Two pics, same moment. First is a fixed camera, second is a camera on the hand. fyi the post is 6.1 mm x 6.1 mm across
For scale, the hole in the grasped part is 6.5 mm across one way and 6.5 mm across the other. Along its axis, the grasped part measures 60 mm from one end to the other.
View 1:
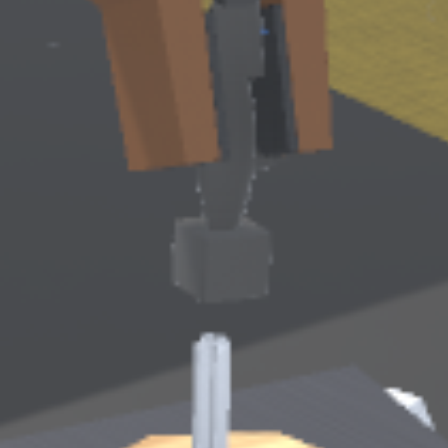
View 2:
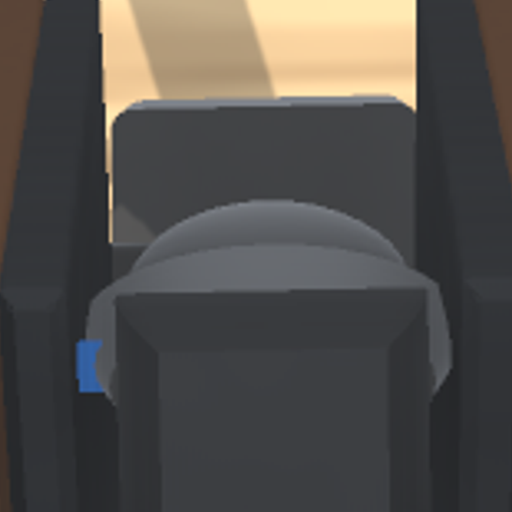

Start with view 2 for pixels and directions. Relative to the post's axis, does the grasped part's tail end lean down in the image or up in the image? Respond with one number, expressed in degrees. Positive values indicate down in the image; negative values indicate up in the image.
6
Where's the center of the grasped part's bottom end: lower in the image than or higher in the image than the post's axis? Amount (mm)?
2.6 mm lower
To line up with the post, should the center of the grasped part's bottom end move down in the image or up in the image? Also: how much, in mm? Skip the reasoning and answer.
2.6 mm up
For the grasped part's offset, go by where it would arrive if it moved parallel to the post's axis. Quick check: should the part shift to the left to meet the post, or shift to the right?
It should shift to the right.
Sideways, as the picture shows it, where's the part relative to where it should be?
Too far left
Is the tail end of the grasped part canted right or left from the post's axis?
left
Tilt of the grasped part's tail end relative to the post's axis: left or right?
left
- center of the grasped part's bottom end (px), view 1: x=219, y=289
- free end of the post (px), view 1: x=213, y=336
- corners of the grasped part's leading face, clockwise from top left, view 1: x=169, y=282, x=234, y=274, x=269, y=296, x=204, y=304
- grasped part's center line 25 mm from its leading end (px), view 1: x=227, y=148
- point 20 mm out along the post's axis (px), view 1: x=216, y=230
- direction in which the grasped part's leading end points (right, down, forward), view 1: [-0.03, 0.95, 0.30]
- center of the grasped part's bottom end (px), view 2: x=267, y=240
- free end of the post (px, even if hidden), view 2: x=301, y=189
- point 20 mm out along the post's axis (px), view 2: x=348, y=169
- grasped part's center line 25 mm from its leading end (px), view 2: x=269, y=295
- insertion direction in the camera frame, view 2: [-0.07, -0.06, 1.00]
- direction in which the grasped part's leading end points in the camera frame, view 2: [0.01, -0.16, 0.99]
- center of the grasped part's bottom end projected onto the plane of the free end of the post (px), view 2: x=254, y=244
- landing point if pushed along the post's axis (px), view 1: x=218, y=328
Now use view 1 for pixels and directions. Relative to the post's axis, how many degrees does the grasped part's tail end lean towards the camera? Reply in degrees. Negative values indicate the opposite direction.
-7
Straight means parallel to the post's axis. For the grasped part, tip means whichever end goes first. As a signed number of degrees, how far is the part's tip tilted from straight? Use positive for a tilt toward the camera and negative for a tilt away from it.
+7°
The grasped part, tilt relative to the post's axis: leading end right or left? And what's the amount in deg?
1° left
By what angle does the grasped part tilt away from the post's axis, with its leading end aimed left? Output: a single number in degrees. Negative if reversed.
1
